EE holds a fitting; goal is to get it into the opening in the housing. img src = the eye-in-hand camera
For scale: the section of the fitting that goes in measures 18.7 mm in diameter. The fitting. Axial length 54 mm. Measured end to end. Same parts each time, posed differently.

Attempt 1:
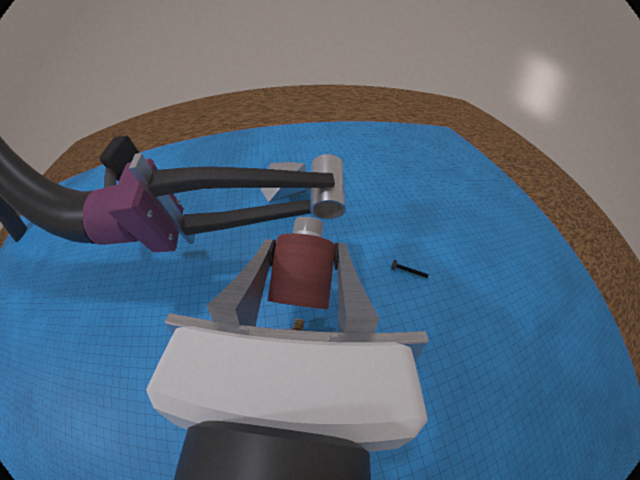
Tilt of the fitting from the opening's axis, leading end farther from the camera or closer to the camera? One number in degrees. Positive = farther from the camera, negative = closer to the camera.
-9.4
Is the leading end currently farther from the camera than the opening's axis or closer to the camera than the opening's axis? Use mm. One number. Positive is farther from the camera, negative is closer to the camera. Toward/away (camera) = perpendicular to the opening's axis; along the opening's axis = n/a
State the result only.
-2

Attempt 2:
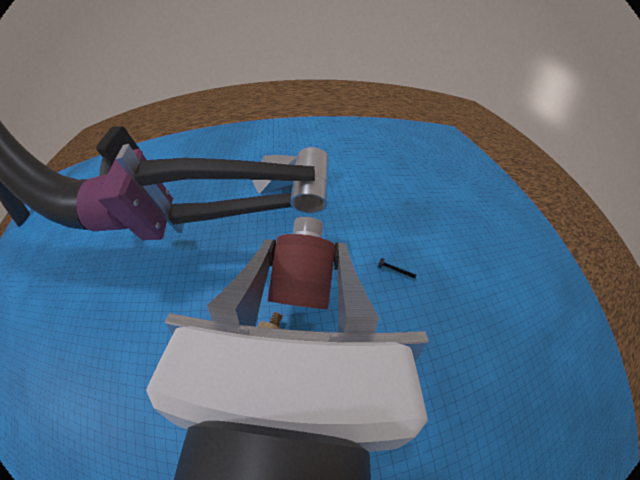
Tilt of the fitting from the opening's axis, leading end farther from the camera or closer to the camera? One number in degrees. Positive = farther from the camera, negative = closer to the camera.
-9.3
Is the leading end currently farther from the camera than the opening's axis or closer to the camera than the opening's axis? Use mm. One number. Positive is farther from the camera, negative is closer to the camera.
+2

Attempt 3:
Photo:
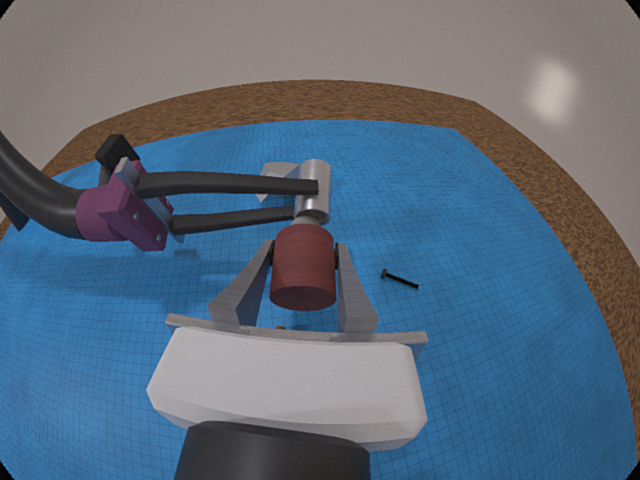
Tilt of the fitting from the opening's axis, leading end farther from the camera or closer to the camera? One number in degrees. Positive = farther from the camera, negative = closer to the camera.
+11.7
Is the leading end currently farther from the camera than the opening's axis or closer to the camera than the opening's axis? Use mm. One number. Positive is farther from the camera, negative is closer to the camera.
+6
